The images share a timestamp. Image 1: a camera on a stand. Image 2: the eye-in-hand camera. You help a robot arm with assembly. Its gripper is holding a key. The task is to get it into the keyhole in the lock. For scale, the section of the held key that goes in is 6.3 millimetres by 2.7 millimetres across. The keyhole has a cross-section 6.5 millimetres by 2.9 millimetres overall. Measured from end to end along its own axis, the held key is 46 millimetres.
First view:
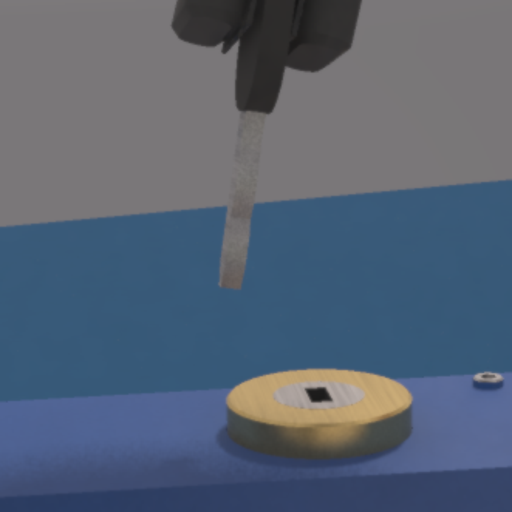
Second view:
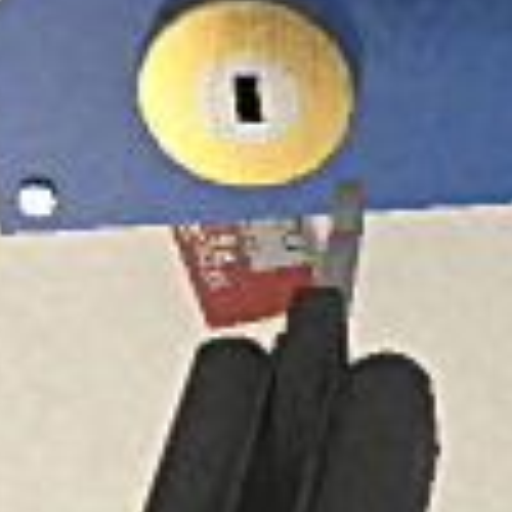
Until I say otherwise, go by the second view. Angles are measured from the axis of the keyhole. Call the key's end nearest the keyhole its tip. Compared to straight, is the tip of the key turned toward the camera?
Yes
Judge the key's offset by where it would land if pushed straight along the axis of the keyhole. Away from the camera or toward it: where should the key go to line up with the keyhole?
Toward it
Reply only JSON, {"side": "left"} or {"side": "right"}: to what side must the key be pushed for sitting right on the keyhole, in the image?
{"side": "left"}
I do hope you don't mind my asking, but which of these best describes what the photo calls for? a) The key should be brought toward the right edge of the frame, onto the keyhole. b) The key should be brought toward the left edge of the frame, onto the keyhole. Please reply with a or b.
b
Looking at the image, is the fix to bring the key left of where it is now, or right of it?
The fix is to bring it left.
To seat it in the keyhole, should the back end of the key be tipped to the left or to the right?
right
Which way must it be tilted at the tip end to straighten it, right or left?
left
